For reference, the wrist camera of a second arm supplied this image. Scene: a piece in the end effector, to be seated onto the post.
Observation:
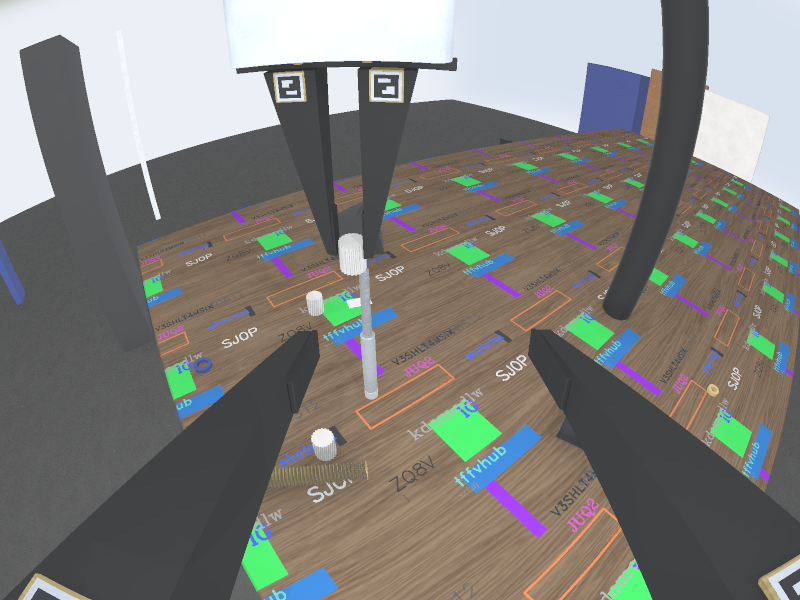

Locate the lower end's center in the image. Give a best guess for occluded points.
[353, 267]
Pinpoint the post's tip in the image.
[363, 268]
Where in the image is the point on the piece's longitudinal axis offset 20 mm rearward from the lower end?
[351, 243]
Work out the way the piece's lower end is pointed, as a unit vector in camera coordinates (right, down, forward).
[-0.01, 0.72, 0.69]
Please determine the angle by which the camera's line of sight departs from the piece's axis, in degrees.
51.3°
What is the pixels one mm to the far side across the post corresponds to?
0.8
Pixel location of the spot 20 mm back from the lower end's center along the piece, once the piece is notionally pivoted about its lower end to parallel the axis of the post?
[351, 242]
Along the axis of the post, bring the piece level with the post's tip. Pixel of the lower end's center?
[353, 268]
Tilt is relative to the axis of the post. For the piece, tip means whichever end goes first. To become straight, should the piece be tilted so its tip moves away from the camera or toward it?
It should be tilted so its tip moves toward the camera.
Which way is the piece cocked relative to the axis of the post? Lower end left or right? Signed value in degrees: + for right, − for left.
0.0
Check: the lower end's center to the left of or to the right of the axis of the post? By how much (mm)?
left, 6.9 mm
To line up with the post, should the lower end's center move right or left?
right
